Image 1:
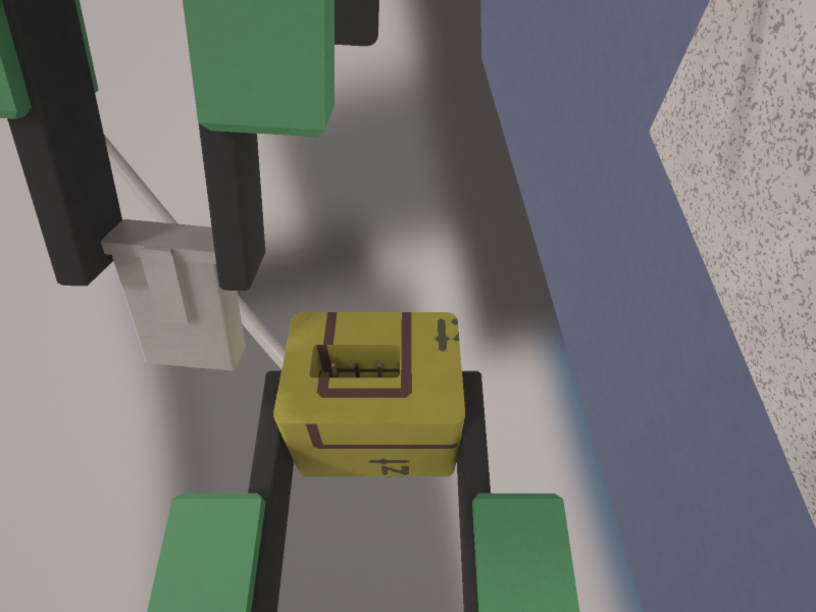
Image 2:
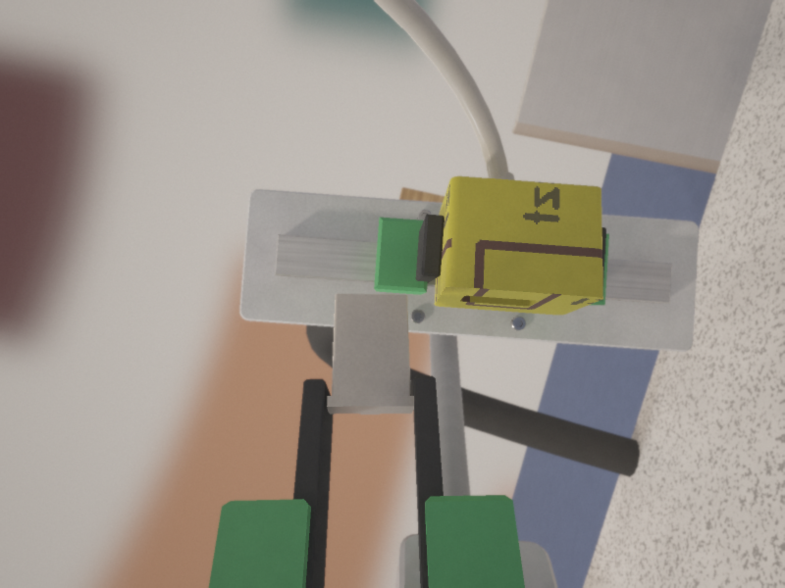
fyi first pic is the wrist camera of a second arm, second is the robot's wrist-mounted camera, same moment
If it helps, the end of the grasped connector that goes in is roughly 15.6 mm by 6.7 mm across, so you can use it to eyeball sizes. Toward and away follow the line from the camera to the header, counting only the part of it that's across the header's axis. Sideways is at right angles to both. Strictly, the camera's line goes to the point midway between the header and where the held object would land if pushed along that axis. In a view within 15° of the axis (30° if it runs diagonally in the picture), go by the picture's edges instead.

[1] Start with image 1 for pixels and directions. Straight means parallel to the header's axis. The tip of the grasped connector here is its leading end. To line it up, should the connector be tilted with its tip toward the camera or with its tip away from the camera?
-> Tilt it 10.5° with its tip away from the camera.
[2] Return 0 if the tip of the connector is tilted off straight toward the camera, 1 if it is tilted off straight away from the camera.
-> 0
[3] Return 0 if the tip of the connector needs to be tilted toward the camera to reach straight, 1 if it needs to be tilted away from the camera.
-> 1
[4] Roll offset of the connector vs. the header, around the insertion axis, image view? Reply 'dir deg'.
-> cw 3.0
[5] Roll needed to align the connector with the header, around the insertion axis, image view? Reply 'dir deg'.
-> ccw 3.0
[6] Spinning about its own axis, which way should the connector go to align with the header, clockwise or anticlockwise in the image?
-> It should go anticlockwise.
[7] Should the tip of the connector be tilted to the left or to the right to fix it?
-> The tip should be tilted to the right.
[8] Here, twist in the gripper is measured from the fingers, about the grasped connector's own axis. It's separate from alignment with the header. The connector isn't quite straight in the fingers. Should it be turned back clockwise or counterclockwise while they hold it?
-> It should be turned back counterclockwise, 6.0 degrees.
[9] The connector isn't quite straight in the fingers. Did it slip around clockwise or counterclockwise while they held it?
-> It slipped around clockwise, 6.0 degrees.
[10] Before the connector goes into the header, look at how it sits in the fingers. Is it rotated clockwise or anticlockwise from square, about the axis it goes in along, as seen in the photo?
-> It's rotated clockwise from square.
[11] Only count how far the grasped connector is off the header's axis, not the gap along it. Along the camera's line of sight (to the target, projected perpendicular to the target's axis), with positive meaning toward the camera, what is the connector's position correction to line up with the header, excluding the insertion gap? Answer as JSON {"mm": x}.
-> {"mm": 12.0}
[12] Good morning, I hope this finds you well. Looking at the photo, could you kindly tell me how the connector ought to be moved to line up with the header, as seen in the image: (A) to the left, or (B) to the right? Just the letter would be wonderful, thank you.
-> B
